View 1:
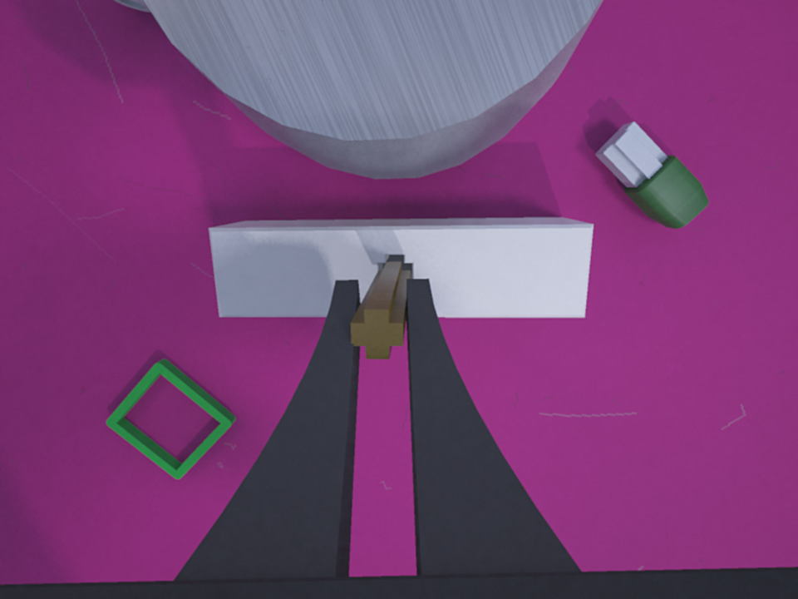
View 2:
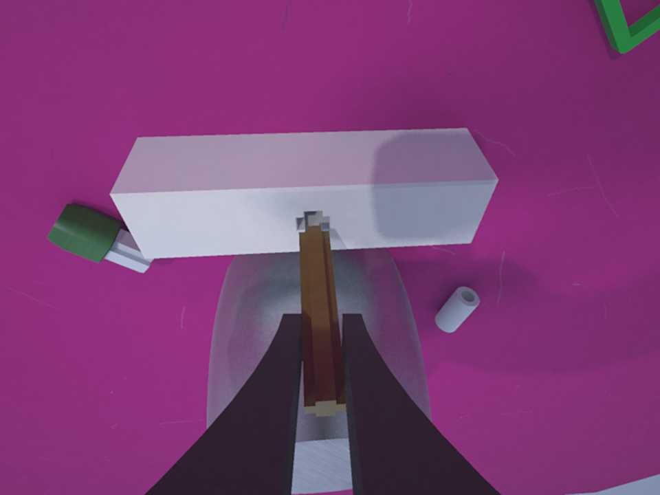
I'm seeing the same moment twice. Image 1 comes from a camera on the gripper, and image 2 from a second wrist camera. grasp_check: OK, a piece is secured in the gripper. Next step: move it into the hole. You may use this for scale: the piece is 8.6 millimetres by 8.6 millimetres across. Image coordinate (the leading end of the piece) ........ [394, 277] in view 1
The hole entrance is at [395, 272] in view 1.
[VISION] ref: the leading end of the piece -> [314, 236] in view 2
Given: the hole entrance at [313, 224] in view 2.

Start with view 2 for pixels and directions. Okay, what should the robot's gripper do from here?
It's lined up and straight, so guide it straight in.
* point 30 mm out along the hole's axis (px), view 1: [386, 297]
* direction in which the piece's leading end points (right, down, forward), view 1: [0.05, -0.25, 0.97]
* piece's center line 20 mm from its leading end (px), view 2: [318, 293]
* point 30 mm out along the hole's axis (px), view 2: [319, 309]
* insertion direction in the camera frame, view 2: [-0.08, -0.74, 0.66]
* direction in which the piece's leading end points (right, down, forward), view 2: [-0.08, -0.74, 0.66]
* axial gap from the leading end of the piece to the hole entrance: 6 mm
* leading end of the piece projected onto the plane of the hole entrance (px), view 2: [313, 223]
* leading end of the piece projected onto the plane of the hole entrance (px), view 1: [395, 273]
